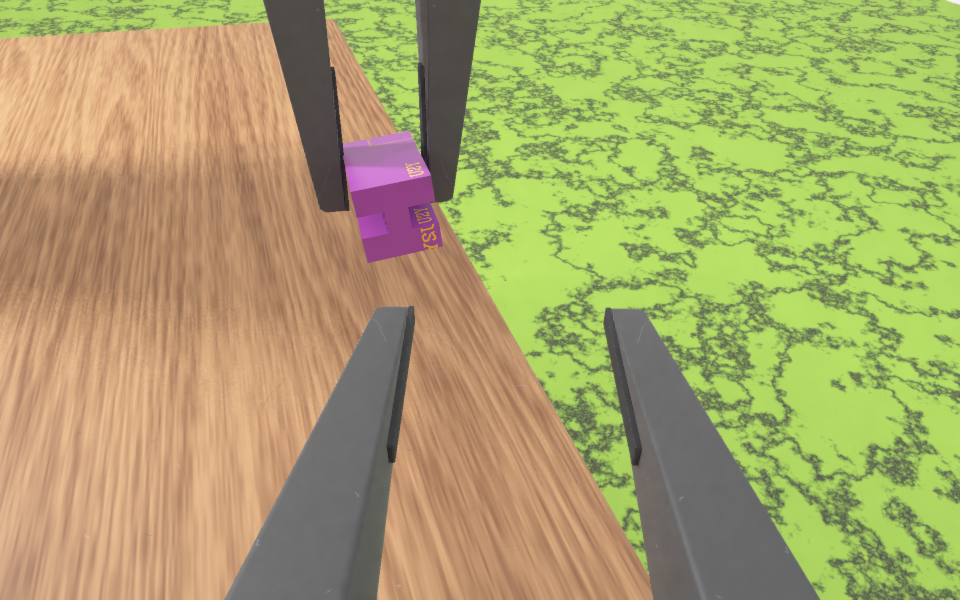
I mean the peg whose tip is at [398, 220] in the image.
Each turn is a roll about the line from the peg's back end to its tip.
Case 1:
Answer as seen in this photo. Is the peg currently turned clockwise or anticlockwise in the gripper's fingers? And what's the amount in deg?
anticlockwise, 7.2°
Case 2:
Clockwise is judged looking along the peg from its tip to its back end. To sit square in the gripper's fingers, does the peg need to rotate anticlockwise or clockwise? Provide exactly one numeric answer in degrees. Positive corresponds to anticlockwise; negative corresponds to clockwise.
-7.2
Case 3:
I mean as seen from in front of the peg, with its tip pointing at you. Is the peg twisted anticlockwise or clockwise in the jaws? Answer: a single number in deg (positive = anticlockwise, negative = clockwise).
7.2
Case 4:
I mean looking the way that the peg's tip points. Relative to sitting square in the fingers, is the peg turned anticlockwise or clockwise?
clockwise
